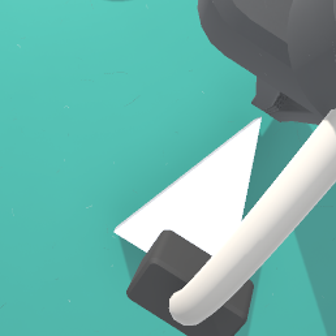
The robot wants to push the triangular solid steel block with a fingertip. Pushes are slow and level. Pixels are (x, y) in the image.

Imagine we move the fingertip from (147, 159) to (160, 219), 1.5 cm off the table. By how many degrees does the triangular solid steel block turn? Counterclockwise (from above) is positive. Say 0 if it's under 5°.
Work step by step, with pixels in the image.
In the image, it goes mostly down.
The center of mass is at (198, 214).
The push's line passes left of the center of mass.
Pushing down, left of the center of mass, turns it counterclockwise.
Answer: 25
